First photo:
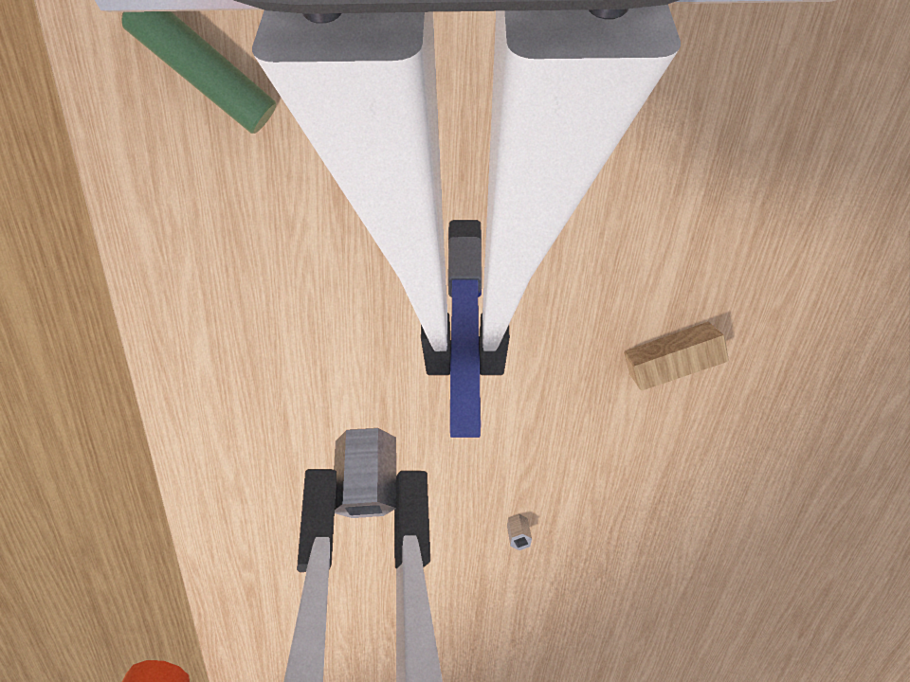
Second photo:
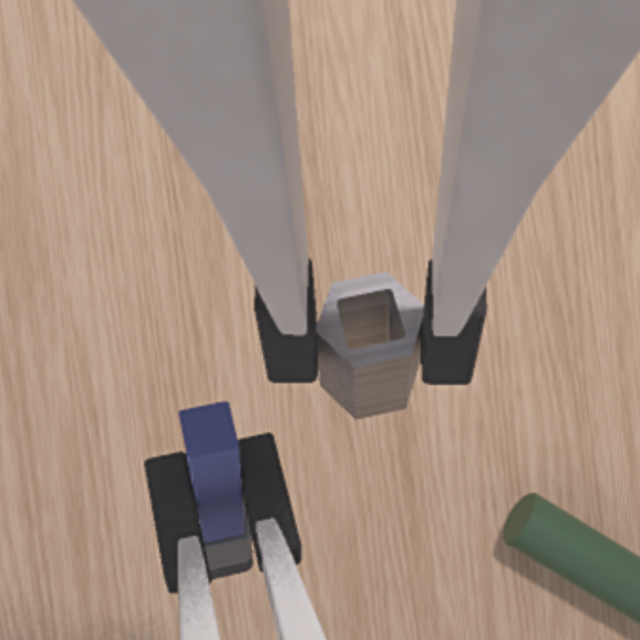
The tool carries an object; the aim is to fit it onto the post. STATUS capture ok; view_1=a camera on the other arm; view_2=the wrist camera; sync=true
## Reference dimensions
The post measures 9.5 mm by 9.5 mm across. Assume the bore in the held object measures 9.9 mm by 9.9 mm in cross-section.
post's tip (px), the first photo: (465, 431)
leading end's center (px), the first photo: (365, 438)
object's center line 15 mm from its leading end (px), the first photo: (364, 485)
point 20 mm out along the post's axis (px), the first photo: (465, 495)
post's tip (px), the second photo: (208, 429)
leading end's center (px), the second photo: (370, 375)
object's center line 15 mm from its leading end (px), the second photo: (370, 338)
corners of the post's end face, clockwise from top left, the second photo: (177, 410), (228, 399), (239, 447), (187, 458)
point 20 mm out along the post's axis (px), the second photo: (202, 385)
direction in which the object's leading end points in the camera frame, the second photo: [0.04, 0.48, 0.88]
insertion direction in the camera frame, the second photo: [-0.04, 0.46, 0.89]
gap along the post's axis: 0.9 mm
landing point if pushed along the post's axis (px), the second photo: (369, 377)
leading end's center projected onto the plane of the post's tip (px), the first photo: (366, 435)
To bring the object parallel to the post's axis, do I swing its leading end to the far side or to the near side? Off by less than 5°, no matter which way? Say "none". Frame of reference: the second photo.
none
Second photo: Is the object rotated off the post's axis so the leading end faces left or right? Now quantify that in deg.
5° right
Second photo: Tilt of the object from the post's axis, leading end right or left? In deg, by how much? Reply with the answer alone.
5° right
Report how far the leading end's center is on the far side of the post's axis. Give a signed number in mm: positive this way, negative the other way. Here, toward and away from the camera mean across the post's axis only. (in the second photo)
12.0
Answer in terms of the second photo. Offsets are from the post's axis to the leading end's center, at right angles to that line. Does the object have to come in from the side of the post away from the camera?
Yes
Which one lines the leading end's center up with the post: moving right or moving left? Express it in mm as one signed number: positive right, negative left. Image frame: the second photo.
-29.1
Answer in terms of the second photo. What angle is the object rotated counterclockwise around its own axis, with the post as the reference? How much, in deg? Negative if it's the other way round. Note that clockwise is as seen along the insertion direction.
-2
